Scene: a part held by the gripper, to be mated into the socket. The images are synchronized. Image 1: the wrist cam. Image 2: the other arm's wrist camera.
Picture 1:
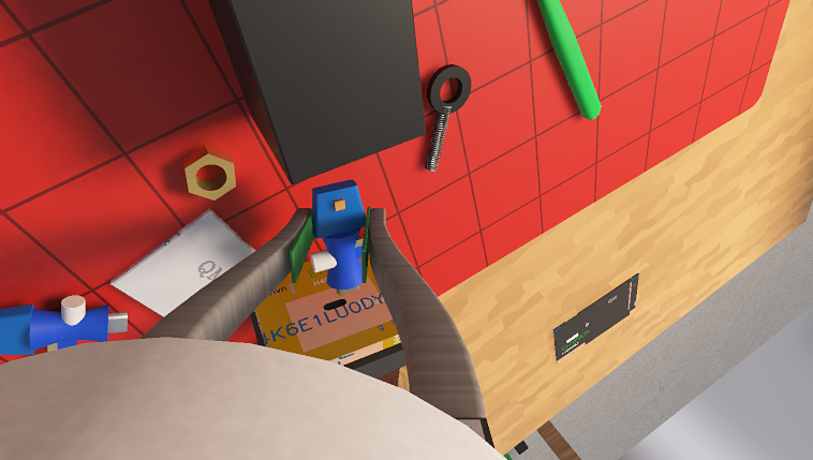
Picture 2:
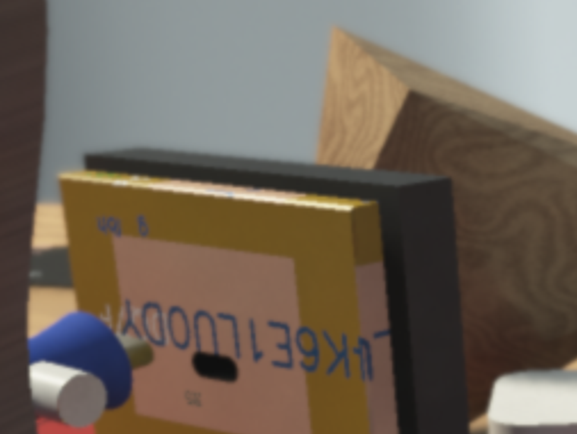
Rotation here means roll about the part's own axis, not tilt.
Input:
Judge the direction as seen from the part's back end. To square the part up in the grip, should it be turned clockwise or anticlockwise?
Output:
Clockwise
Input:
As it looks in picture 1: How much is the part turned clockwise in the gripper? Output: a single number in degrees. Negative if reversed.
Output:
-21.7
